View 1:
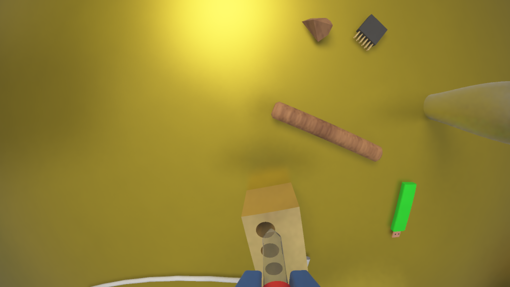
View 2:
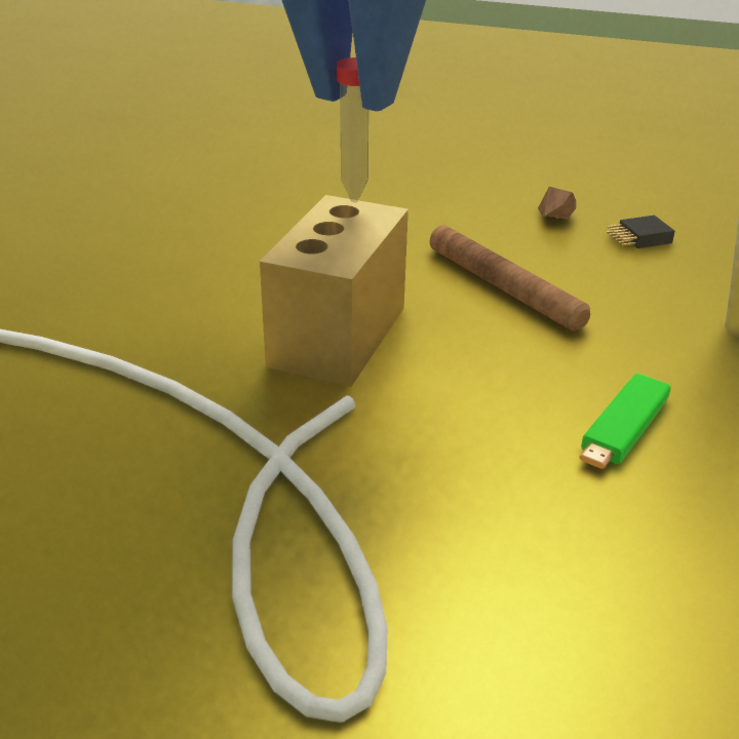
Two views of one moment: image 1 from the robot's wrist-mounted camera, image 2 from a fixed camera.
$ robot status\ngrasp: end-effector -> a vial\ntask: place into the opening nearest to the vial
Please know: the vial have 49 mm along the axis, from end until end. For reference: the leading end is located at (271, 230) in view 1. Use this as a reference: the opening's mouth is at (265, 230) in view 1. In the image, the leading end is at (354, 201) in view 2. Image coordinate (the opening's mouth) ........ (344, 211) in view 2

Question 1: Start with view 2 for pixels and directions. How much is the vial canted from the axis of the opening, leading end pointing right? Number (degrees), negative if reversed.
0
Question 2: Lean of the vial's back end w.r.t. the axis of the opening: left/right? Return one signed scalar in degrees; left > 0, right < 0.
0
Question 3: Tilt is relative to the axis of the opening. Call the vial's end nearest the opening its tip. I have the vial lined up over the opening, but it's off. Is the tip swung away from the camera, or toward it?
Away from the camera.
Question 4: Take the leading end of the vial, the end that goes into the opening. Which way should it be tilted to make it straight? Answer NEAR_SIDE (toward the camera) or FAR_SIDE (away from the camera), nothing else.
NEAR_SIDE
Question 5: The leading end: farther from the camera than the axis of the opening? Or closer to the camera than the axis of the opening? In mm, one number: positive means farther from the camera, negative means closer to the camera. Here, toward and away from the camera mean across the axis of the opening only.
0
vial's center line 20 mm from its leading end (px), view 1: (273, 253)
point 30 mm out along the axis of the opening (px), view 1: (265, 263)
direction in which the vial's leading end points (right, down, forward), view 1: [0.01, -0.21, 0.98]
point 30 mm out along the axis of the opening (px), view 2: (344, 129)
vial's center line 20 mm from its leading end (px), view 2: (354, 148)
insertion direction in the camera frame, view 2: [-0.02, 0.82, 0.57]
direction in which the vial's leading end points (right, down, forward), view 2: [-0.01, 0.79, 0.61]
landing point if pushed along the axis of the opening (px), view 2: (354, 211)
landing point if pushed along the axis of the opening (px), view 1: (270, 226)
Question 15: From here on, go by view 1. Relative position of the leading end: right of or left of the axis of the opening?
right
